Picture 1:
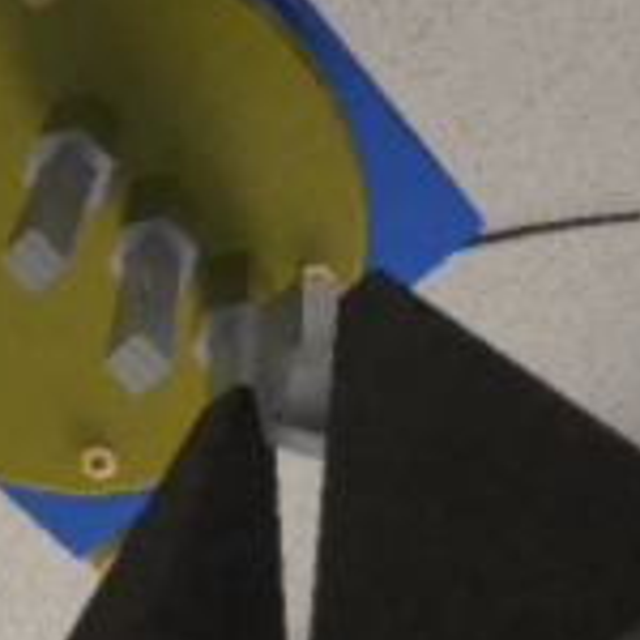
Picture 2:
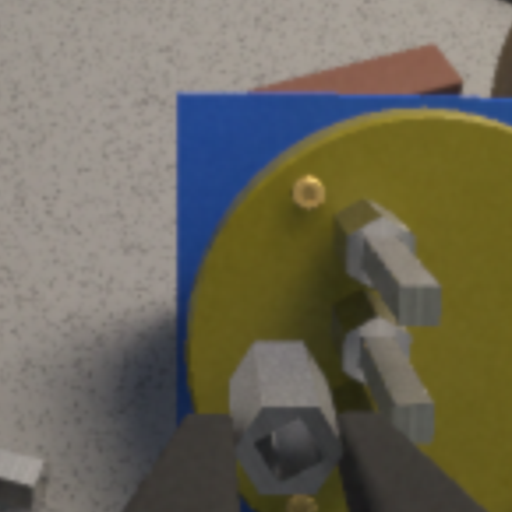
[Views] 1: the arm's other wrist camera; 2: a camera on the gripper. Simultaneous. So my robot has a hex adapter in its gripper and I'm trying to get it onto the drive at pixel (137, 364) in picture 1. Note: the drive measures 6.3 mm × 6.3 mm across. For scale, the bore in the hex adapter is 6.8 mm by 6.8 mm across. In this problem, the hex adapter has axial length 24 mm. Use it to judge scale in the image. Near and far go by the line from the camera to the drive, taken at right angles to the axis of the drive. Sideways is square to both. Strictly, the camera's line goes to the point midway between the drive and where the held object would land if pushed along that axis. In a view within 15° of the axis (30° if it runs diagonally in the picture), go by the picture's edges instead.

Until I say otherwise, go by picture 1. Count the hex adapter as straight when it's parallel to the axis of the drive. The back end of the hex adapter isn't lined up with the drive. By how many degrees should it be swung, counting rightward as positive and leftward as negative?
+3°
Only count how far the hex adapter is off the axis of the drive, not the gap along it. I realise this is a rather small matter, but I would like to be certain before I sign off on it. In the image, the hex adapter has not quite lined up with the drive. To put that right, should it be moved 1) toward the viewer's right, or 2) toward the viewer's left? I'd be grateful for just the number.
2
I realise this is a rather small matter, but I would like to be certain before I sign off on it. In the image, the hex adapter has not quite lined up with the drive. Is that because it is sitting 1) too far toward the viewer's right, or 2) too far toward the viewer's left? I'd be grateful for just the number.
1
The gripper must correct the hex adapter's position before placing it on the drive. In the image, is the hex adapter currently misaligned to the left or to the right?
To the right
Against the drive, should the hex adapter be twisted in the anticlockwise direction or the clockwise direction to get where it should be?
clockwise
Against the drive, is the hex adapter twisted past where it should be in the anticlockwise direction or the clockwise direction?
anticlockwise
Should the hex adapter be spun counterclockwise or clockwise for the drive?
Clockwise
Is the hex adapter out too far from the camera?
No
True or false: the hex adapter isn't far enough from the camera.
True
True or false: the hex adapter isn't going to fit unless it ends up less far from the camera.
False
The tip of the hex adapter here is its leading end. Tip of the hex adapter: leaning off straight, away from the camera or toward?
Away
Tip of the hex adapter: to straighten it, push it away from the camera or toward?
Toward
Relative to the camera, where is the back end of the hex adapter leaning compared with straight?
Toward the camera
